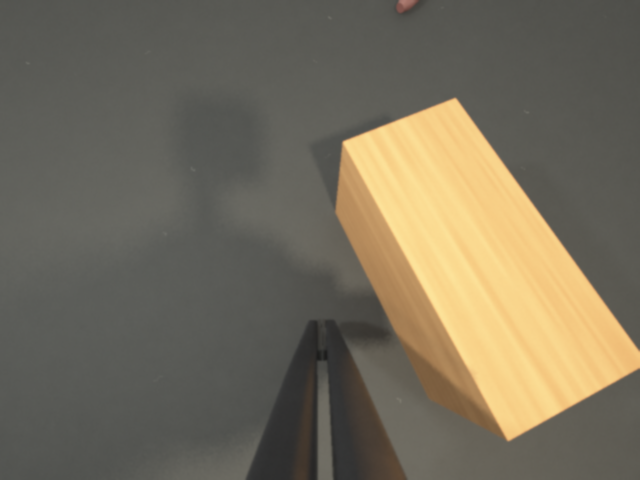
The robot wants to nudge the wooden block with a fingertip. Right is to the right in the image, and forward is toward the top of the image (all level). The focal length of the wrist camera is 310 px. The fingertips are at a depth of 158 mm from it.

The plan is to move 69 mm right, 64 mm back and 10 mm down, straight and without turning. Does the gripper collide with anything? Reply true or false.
false

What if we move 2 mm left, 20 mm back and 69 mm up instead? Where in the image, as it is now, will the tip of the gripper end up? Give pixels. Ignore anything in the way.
(313, 385)

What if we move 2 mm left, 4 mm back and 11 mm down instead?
(318, 331)

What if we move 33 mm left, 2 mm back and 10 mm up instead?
(251, 327)

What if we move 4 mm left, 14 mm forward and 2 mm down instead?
(313, 295)

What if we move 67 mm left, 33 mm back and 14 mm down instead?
(192, 389)
